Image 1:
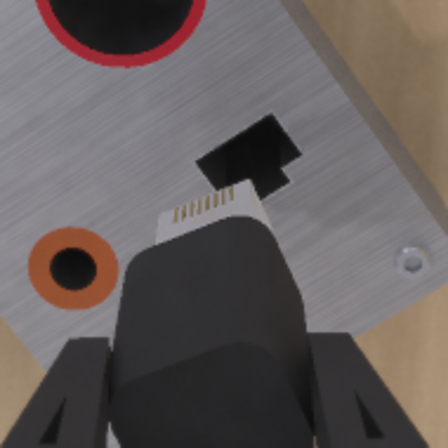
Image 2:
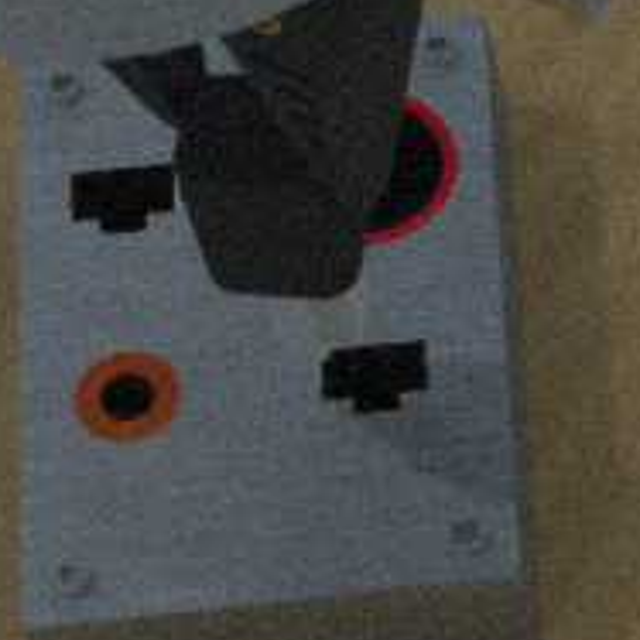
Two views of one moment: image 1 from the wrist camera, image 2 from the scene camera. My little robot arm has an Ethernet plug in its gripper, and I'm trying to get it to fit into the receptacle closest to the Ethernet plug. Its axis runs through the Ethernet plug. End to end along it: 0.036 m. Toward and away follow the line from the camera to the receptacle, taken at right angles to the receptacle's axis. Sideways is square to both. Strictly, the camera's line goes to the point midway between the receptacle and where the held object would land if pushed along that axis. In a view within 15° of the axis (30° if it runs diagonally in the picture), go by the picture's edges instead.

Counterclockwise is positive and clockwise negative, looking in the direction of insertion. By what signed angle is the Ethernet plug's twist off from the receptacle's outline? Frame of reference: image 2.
-11.2°

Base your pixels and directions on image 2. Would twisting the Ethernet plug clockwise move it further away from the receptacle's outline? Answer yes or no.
Yes

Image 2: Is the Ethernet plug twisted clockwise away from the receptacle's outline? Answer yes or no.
Yes

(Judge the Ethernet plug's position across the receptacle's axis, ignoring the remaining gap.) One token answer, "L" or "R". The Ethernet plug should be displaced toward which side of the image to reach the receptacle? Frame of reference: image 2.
R

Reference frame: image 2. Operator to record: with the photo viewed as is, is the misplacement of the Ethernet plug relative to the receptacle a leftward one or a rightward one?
Leftward
